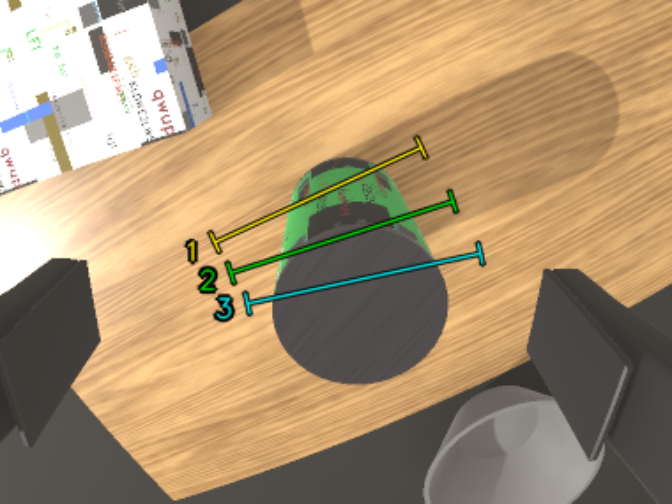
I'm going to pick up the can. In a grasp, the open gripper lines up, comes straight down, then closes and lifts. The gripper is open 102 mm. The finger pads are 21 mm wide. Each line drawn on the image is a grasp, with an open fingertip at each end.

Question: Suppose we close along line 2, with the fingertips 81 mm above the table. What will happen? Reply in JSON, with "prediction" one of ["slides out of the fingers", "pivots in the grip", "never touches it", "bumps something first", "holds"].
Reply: {"prediction": "holds"}
